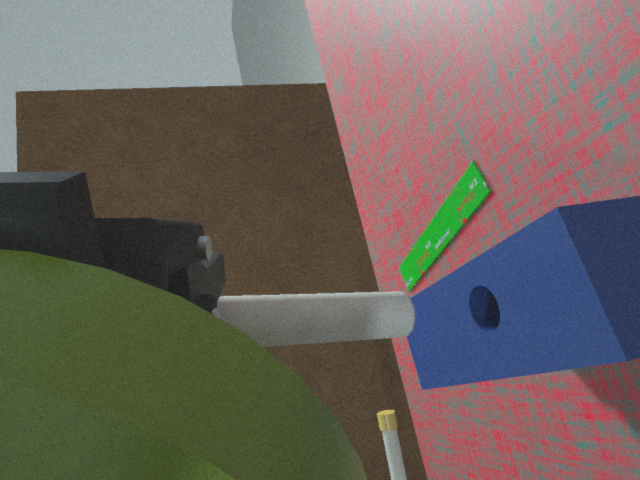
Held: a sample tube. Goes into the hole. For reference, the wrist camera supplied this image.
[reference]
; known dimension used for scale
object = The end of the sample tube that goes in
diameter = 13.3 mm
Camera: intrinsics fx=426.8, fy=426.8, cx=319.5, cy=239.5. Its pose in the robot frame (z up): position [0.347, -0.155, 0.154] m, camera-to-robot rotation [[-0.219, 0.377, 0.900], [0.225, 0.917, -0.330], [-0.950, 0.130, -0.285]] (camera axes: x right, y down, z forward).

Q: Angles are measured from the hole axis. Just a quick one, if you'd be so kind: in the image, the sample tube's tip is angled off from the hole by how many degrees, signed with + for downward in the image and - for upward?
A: +7.3°
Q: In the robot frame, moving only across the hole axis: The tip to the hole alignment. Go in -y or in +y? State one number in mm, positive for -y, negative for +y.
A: -4
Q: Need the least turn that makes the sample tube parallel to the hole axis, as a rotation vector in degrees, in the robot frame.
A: [-7, 6, 0]
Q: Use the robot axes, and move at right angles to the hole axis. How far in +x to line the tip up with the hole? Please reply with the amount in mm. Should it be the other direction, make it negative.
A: -4
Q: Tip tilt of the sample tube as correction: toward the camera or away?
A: As correction, the tip should be tilted 5.3° toward the camera.
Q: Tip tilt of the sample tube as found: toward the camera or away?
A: As found, the tip is tilted 5.3° away from the camera.
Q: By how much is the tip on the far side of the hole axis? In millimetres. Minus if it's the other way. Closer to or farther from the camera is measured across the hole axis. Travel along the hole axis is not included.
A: 5
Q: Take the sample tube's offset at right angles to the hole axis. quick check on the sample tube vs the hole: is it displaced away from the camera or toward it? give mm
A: away from the camera, 5 mm
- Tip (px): (403, 314)
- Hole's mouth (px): (483, 308)
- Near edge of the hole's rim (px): (498, 305)
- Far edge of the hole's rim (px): (470, 311)
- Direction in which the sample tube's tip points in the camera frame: [0.94, 0.02, 0.34]
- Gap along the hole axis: 23 mm
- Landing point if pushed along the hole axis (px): (471, 300)
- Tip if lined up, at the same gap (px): (413, 323)
